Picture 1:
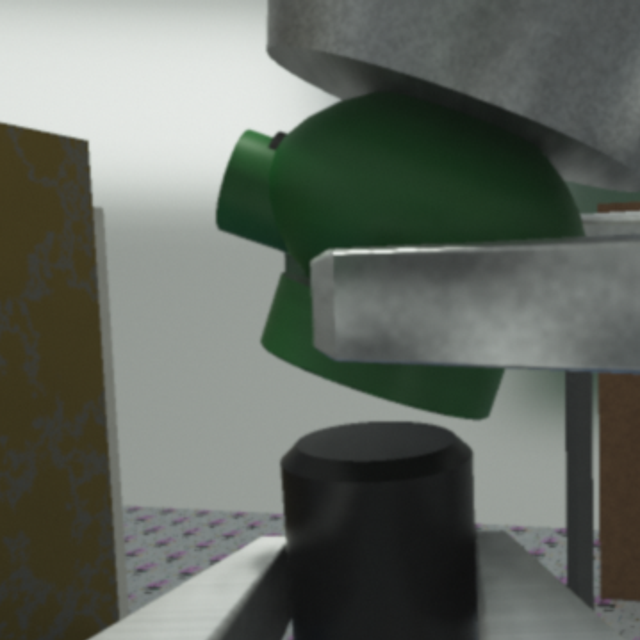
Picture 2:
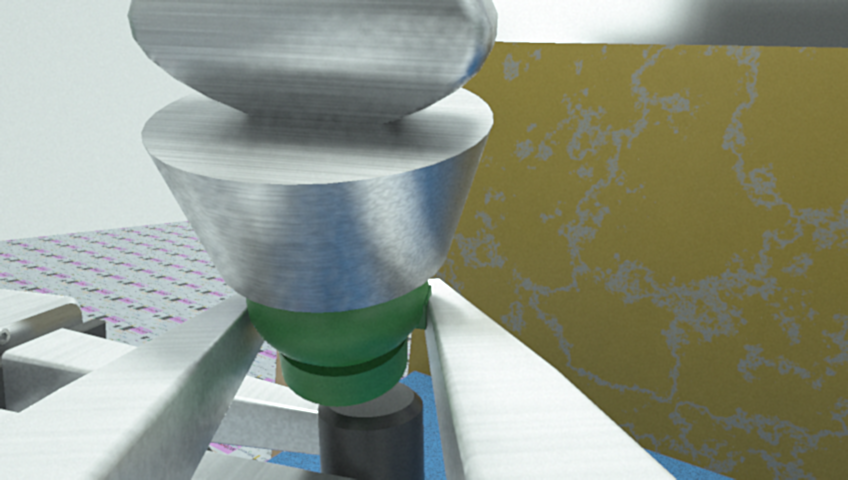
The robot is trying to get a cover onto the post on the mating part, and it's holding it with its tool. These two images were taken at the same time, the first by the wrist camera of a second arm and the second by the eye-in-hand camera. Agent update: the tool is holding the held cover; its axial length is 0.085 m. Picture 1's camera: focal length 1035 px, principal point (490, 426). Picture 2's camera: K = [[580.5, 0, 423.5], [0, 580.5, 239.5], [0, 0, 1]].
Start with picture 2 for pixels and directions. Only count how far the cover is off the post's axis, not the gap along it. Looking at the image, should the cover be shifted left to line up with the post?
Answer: No

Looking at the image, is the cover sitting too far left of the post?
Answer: Yes

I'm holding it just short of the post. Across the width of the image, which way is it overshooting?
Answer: To the left.

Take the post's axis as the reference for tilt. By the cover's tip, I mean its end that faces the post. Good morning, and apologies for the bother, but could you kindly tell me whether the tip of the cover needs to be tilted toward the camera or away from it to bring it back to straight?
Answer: Toward

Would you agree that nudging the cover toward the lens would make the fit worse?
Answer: No

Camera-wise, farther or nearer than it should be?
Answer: Farther
